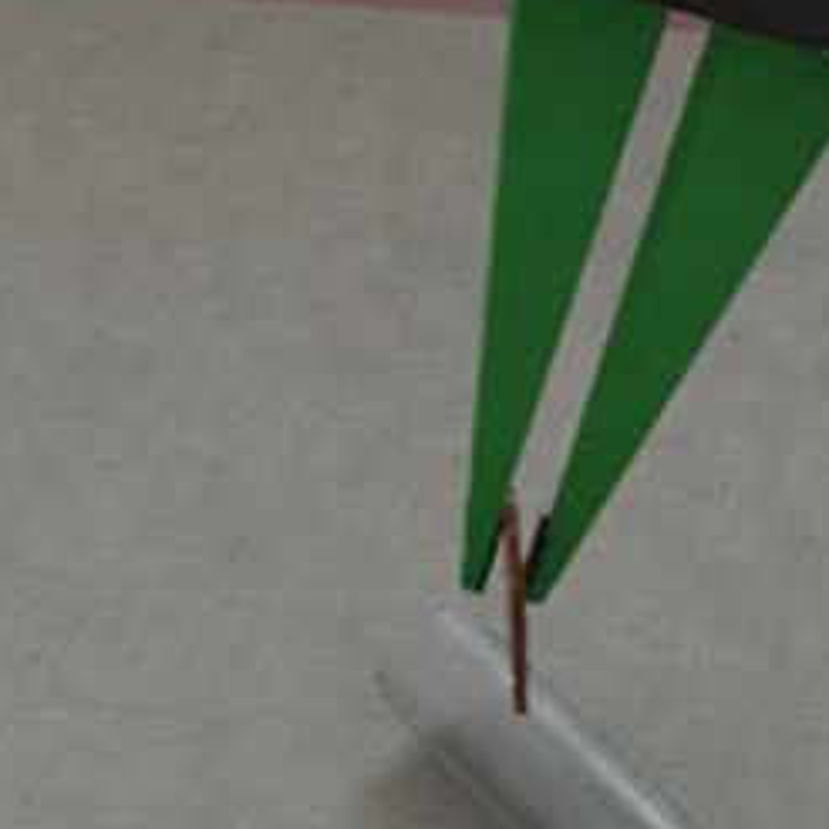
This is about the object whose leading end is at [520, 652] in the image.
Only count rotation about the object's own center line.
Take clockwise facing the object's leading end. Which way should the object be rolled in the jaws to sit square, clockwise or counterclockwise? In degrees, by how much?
Clockwise, 16°

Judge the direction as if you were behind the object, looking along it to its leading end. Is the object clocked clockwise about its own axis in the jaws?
Yes

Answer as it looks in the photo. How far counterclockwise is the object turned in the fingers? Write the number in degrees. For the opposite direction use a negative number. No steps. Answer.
+16
